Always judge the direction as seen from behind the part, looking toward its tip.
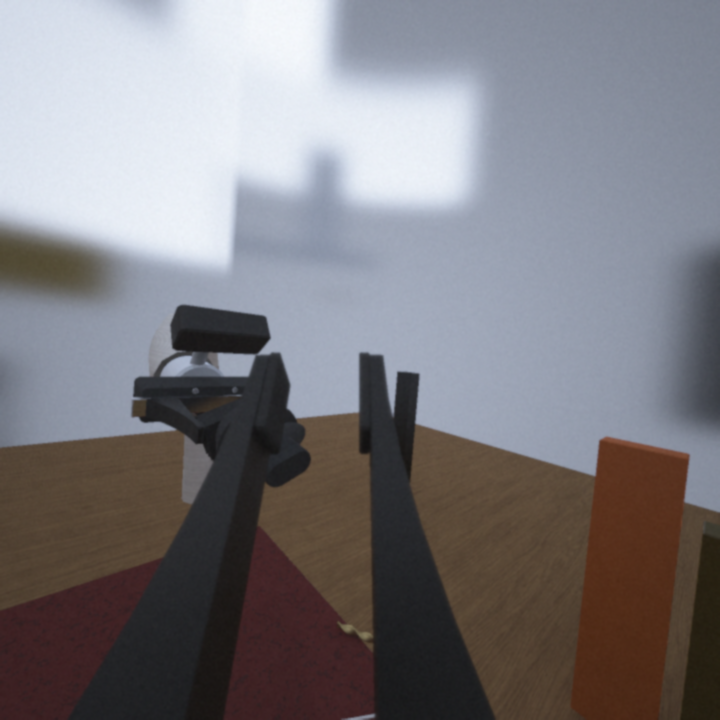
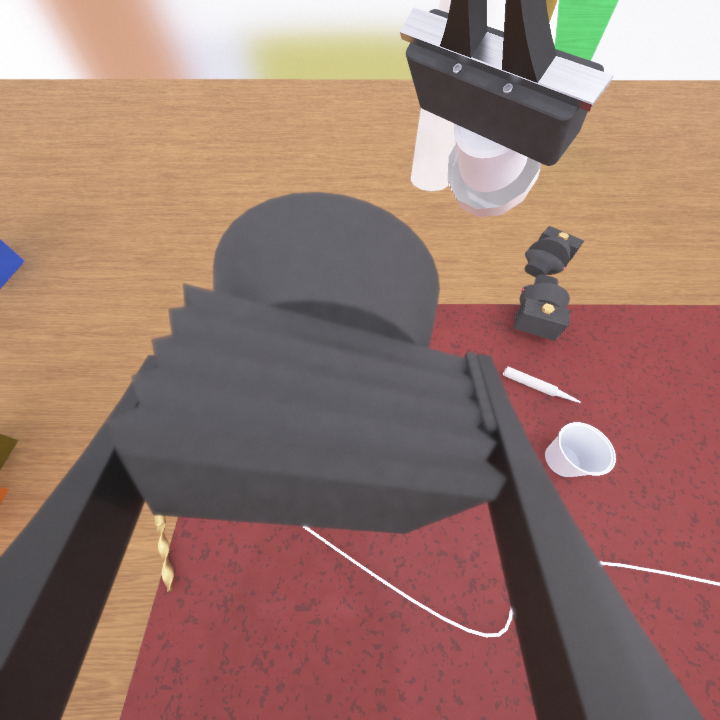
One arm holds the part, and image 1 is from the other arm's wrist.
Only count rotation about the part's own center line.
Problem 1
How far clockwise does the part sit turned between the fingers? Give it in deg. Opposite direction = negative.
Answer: 21
